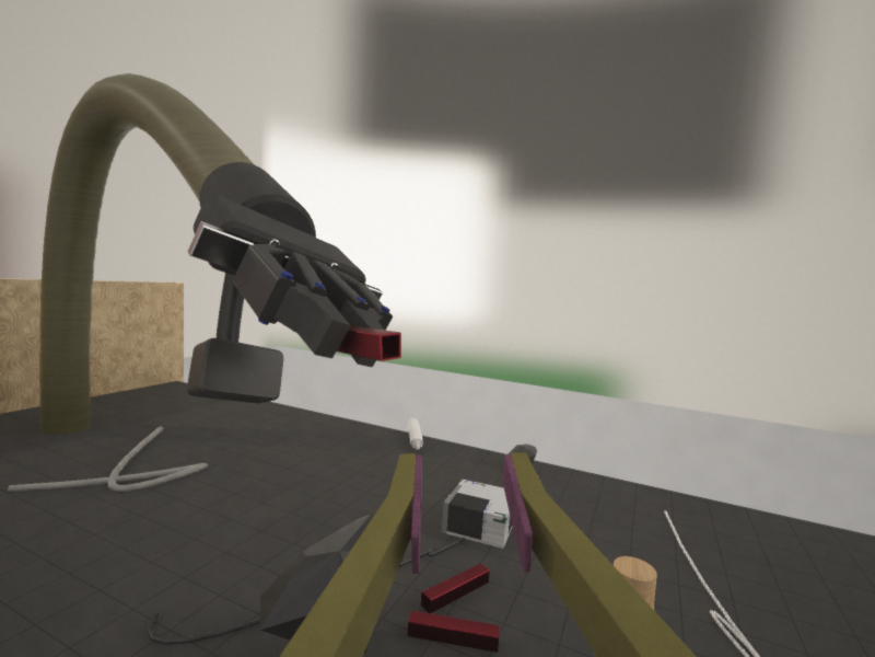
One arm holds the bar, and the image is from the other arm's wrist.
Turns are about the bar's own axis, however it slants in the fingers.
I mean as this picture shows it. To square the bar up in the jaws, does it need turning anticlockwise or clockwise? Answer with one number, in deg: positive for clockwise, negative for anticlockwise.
+18

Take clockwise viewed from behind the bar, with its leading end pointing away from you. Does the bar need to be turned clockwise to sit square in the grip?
No
